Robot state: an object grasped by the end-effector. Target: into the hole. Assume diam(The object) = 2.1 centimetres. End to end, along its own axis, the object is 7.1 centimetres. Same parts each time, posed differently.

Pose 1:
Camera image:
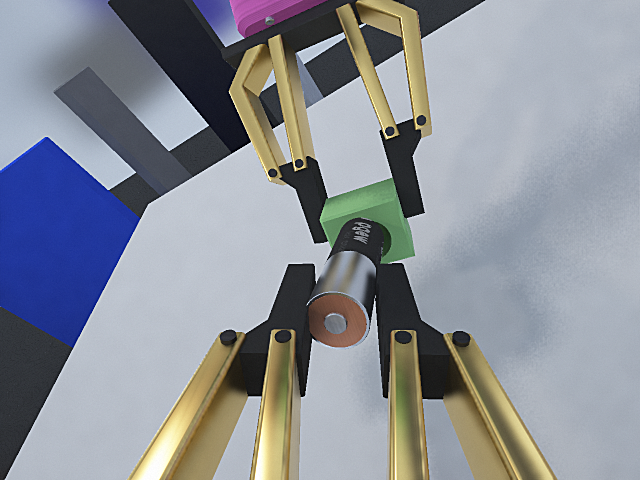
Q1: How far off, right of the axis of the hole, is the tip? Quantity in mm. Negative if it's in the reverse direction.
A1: -3.5

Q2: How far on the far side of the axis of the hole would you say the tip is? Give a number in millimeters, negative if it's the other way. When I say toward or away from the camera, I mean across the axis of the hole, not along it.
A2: -2.5

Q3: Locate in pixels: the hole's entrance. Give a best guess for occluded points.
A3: (368, 241)

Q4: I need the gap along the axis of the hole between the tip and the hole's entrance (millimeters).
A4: 2.7

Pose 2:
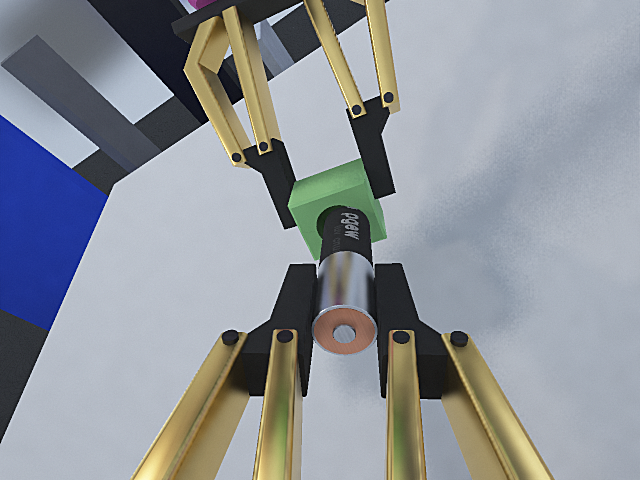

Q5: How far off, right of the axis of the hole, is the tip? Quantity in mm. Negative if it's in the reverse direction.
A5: 3.5

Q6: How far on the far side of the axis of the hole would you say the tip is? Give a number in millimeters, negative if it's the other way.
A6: 0.1

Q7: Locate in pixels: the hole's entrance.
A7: (339, 226)

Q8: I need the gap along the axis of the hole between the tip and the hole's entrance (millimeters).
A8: 0.4

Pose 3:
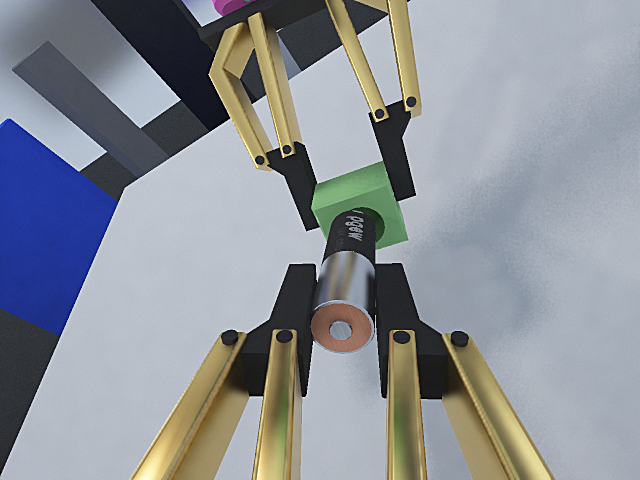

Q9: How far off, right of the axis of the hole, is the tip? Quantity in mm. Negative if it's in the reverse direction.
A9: -4.1

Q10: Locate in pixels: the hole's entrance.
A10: (361, 227)

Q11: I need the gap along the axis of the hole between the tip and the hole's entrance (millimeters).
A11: 3.2

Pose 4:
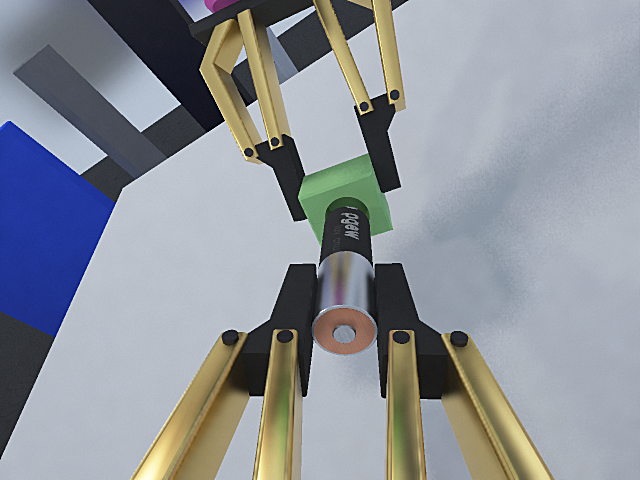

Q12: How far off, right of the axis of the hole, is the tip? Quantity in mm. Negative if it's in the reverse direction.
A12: 0.0

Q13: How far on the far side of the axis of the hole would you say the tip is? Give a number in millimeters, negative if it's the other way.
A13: 0.0

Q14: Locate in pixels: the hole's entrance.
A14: (347, 217)

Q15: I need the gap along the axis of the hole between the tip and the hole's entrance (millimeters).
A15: 9.8

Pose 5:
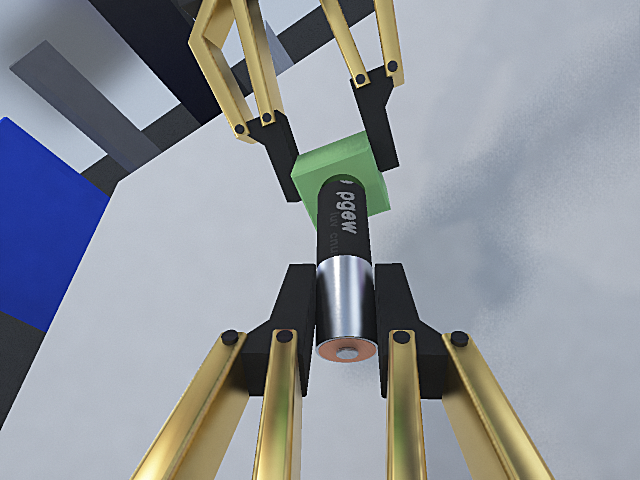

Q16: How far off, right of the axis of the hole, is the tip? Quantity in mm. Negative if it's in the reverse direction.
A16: -0.4

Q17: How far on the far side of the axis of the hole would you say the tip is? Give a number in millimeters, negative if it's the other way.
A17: -3.3

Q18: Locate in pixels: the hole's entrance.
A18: (342, 196)

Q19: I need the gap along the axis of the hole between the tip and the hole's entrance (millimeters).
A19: 9.1

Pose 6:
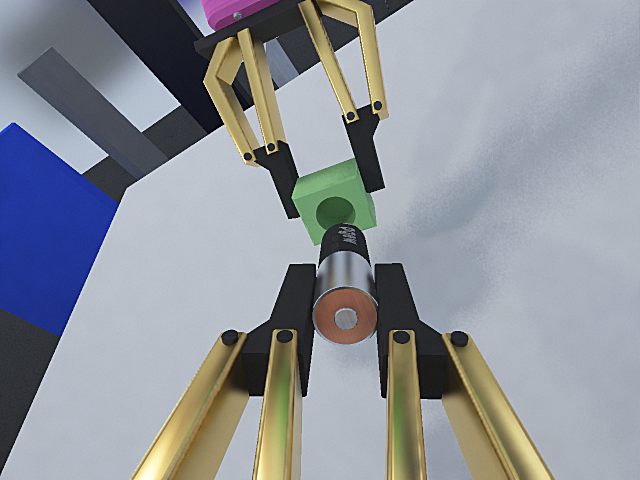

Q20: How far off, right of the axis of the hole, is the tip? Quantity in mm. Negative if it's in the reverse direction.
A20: 4.9

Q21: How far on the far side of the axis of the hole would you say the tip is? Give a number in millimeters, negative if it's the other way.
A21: -0.5

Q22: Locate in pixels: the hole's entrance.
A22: (335, 214)

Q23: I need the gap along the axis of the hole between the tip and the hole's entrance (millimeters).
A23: 31.5

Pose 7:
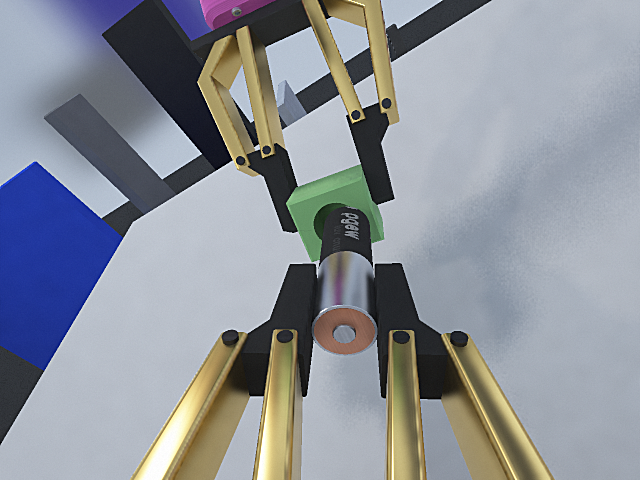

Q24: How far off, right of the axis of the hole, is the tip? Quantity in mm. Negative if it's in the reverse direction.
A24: 4.9

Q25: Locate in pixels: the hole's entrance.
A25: (336, 224)

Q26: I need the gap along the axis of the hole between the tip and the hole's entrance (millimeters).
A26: 1.4

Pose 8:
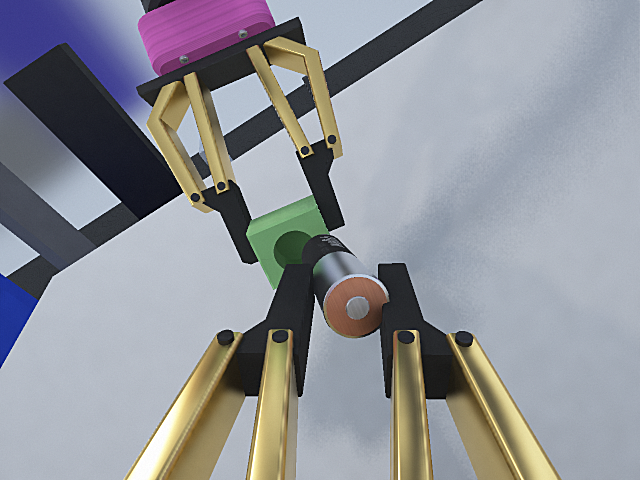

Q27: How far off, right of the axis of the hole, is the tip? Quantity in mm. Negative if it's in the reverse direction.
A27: 13.0

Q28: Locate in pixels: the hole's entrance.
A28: (295, 251)

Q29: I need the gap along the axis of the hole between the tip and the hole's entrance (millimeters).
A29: 9.4
